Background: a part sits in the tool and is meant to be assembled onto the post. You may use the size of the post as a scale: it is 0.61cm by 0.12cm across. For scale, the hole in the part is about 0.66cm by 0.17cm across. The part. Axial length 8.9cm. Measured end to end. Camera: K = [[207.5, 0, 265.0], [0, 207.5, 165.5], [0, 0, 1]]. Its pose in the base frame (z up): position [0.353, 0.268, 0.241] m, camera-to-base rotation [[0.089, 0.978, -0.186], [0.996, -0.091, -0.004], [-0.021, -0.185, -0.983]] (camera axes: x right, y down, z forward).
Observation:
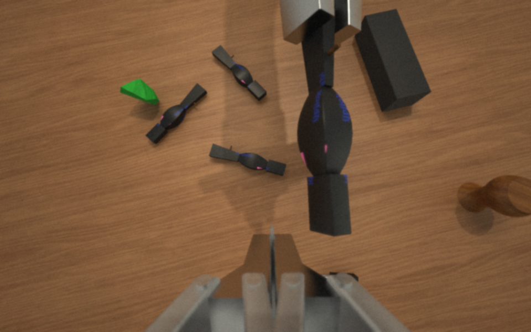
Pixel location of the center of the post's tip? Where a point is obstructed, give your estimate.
[271, 226]
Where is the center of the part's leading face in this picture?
[329, 232]
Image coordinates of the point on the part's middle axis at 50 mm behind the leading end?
[321, 103]
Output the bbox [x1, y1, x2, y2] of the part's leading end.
[309, 228, 352, 236]
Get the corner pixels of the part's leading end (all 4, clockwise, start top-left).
[309, 230], [326, 228], [352, 234], [333, 236]
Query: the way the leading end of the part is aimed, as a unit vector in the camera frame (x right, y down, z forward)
[0.02, 0.99, -0.13]
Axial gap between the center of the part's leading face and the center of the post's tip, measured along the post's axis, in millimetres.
1.4 mm
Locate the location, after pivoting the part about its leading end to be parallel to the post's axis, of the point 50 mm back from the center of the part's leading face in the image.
[325, 98]
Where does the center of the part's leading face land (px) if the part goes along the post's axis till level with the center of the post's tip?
[329, 236]
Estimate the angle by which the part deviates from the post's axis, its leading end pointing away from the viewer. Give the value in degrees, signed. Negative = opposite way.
-6
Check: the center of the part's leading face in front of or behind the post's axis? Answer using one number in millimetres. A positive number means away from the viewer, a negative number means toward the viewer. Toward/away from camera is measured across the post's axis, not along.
-12.8
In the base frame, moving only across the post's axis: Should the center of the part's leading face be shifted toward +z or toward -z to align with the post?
-z
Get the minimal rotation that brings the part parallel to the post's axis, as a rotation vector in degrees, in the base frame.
[0, 6, 0]
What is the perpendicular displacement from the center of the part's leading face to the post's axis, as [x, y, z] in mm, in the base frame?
[-3.8, -20.8, -15.5]
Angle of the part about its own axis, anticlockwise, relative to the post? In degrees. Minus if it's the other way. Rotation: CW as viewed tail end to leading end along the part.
27
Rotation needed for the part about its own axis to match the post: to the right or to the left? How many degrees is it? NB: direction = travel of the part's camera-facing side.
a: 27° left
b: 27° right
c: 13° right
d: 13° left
a
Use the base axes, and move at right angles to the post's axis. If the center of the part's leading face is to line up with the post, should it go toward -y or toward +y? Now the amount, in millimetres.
-y, 20.8 mm
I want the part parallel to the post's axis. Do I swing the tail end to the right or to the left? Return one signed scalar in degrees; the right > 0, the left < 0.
1
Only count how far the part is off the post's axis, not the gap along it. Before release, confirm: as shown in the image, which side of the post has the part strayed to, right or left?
Right
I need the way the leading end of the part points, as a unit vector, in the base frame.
[1.00, -0.07, -0.05]
